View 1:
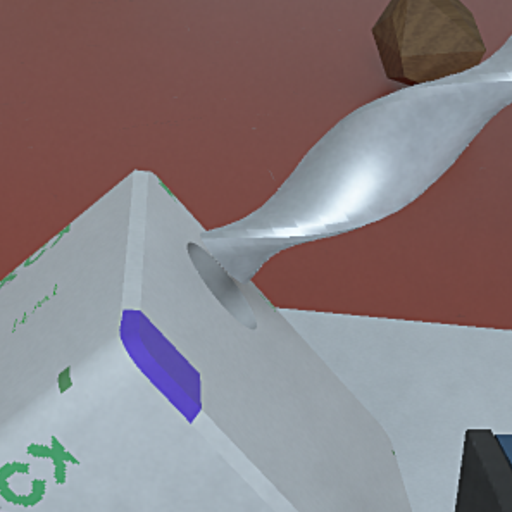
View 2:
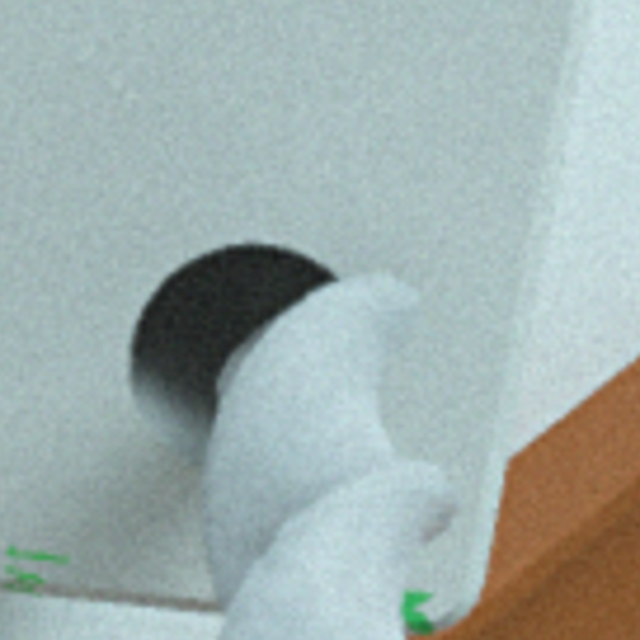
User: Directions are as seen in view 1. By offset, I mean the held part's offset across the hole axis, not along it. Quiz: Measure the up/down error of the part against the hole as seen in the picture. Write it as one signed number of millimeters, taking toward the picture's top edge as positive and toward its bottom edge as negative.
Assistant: +2.4 mm

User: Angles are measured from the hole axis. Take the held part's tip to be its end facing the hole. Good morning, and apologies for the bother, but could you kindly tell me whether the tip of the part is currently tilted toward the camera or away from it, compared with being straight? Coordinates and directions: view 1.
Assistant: Toward

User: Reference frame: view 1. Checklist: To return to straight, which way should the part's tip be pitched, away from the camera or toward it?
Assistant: The tip should be pitched 2° away from the camera.

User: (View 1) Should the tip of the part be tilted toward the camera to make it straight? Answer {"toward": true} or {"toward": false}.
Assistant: {"toward": false}

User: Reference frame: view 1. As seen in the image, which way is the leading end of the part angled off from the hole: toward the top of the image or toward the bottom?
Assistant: top

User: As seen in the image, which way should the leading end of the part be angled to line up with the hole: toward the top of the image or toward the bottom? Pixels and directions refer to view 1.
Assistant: bottom

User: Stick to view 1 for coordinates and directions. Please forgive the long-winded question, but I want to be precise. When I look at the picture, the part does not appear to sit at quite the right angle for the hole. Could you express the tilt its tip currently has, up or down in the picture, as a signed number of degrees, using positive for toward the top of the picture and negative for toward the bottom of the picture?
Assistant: +5°

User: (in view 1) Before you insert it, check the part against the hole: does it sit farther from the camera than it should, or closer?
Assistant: Closer

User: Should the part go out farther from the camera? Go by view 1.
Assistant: Yes
